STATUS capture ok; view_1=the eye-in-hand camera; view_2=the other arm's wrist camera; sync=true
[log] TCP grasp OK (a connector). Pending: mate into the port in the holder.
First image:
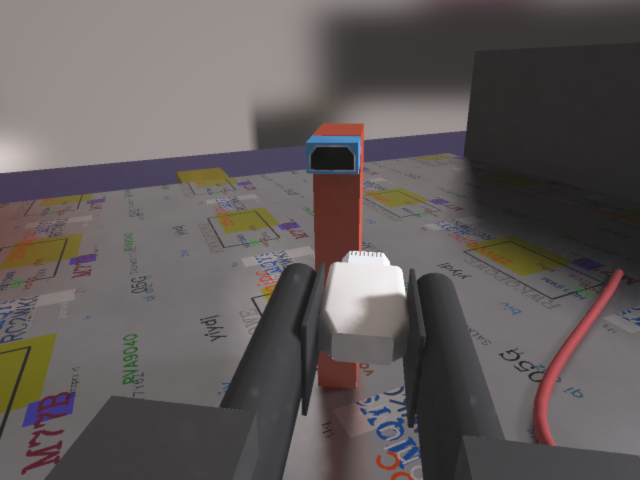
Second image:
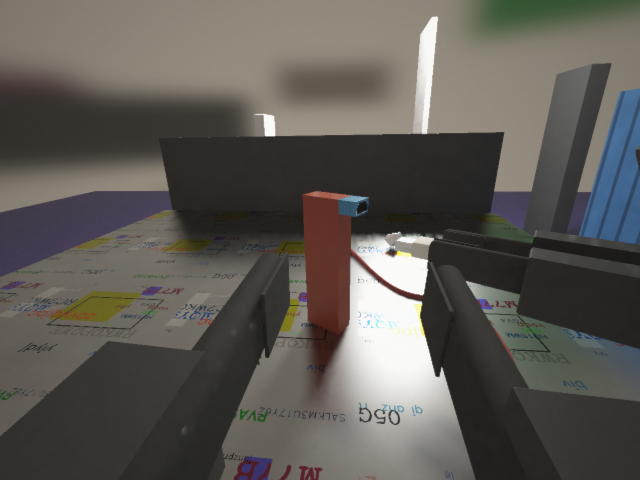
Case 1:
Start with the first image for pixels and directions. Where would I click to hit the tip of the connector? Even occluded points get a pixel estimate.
(365, 262)
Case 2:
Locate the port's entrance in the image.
(332, 158)
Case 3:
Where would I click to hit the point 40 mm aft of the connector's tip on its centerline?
(362, 327)
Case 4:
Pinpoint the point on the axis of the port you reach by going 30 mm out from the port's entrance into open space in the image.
(322, 178)
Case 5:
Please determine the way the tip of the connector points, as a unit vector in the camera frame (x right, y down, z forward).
[0.12, -0.36, 0.93]
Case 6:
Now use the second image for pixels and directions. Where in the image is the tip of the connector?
(398, 243)
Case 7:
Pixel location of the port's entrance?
(362, 207)
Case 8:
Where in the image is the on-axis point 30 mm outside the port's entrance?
(397, 212)
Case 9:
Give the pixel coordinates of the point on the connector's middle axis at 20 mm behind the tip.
(423, 247)
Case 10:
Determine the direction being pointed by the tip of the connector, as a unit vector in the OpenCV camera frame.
[-0.81, -0.16, 0.56]
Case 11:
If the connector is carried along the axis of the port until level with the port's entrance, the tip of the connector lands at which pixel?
(369, 237)
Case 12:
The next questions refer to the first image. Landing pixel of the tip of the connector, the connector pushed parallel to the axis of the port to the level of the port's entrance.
(367, 233)
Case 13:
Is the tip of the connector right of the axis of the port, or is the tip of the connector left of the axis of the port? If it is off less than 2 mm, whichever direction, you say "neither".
right
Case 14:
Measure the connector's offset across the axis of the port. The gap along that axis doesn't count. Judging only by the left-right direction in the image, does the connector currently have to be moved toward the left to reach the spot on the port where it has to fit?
Yes
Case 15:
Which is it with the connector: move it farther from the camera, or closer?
Move it closer to the camera, 26.2 mm.
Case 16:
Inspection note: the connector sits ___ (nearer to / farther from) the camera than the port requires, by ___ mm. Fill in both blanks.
Farther from, 26.2 mm
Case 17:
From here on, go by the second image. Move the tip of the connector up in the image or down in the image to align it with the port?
up
